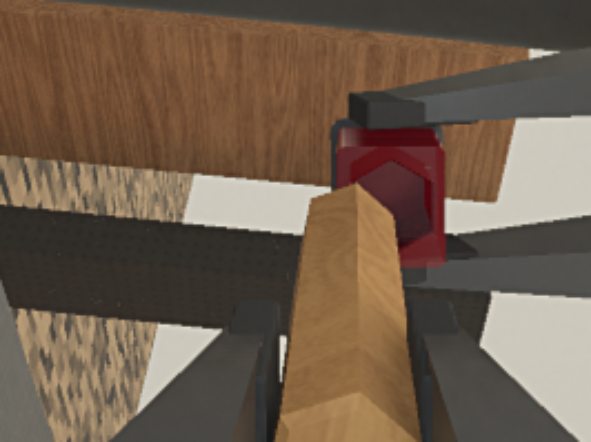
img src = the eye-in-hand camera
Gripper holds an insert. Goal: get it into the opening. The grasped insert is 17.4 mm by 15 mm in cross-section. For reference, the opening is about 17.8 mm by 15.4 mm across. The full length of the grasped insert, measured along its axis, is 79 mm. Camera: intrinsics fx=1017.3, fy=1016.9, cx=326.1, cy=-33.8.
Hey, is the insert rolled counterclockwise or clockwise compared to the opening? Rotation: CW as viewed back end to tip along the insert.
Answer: clockwise

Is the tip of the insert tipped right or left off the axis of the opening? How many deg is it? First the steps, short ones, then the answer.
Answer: Tip at x=347, y=227
50 mm back along its center line: x=344, y=351
If it were straight, that would be at x=347, y=338
The difference has a component of 4.0 px left
At about 7.65 px/mm, that's 4.0 / 7.65 = 0.5 mm
Its back end leans asin(0.5 / 50) = 1° that way, so its tip points right
=> right, 1°

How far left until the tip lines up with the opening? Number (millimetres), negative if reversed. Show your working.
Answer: Tip at x=347, y=227, opening at x=391, y=207
Gap along the axis ≈ 11.2 mm
Pushed straight in, it lands at x=346, y=211
Its miss has a component of 44.6 px left
Scale that way ≈ 5.25 px/mm
Offset = 44.6 / 5.25 = 8.5 mm
=> -8.5

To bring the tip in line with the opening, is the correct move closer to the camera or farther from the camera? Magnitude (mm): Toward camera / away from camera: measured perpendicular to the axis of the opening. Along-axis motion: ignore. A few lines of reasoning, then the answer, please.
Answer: Tip at x=347, y=227, opening at x=391, y=207
Gap along the axis ≈ 11.2 mm
Pushed straight in, it lands at x=346, y=211
Its miss has a component of 0.3 px farther from the camera
Scale that way ≈ 5.21 px/mm
Offset = 0.3 / 5.21 = 0.1 mm
=> closer, 0.1 mm

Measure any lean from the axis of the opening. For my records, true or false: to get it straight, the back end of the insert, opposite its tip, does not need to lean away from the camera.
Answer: True
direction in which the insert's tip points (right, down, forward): [0.03, -0.07, 1.00]
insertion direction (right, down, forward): [0.02, -0.03, 1.00]
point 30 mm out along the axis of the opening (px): x=399, y=257
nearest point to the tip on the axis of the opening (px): x=394, y=223
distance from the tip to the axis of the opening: 8.5 mm
